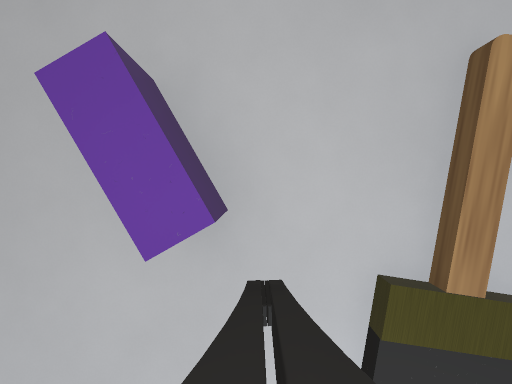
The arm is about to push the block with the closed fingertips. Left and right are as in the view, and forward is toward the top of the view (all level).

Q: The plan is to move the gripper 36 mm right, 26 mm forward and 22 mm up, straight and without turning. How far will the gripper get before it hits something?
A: All the way

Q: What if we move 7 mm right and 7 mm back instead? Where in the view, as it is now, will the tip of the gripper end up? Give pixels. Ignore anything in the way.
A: (280, 304)
